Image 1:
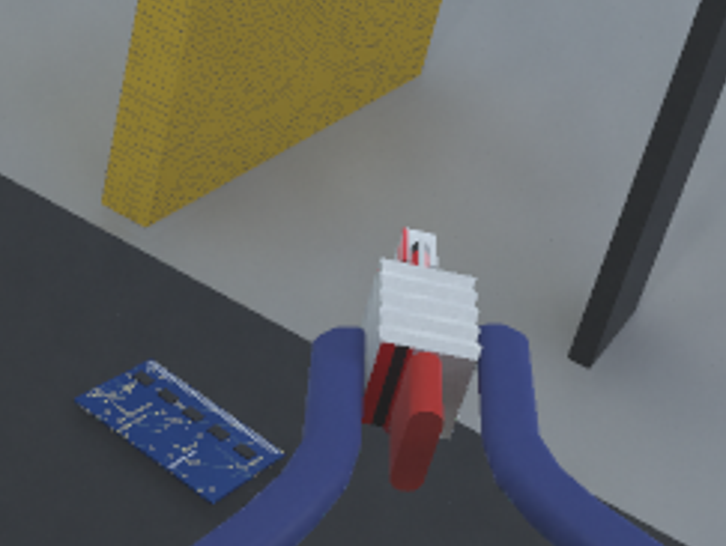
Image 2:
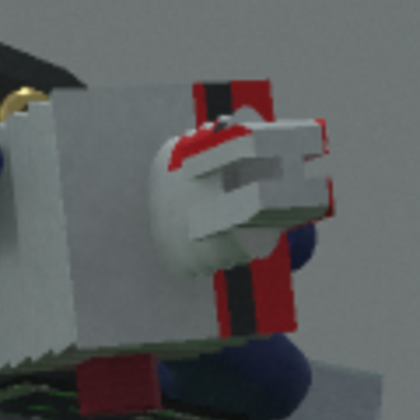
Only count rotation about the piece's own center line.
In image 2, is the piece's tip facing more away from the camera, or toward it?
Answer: toward

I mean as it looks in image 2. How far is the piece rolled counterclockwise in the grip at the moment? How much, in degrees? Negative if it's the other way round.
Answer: 15

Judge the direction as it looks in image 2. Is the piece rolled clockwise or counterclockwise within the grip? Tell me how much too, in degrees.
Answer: 15° counterclockwise

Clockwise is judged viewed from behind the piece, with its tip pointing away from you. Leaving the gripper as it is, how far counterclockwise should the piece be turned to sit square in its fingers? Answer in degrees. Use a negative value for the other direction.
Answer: 15
